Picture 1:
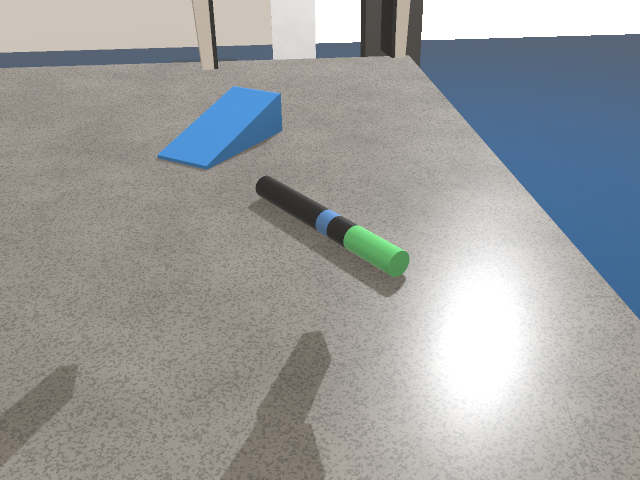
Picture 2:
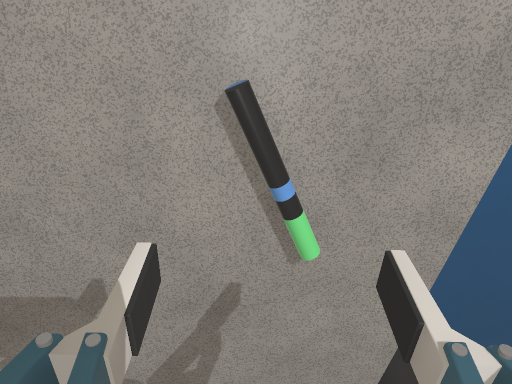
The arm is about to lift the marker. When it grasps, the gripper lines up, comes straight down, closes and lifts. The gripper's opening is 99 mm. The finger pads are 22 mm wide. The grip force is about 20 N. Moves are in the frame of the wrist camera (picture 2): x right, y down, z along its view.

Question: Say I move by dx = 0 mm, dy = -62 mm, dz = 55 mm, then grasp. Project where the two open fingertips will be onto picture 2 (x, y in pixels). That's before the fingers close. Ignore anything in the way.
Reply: (183, 139) and (350, 145)

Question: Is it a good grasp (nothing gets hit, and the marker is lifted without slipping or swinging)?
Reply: No

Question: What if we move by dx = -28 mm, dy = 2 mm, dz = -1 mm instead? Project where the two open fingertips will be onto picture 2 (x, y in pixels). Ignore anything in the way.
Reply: (96, 266) and (318, 272)

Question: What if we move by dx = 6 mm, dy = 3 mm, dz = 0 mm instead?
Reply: (172, 269) and (393, 276)

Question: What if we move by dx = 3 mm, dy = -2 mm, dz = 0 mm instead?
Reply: (166, 257) and (387, 264)

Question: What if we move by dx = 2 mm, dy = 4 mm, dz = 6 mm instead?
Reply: (166, 268) and (380, 274)

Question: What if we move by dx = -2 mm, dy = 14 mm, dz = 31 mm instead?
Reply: (169, 277) and (356, 282)

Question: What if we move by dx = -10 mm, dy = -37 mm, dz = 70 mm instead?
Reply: (171, 182) and (328, 187)

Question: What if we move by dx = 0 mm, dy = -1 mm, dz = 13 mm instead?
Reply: (166, 254) and (371, 260)

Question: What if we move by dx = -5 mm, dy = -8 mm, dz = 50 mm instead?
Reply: (172, 233) and (342, 238)
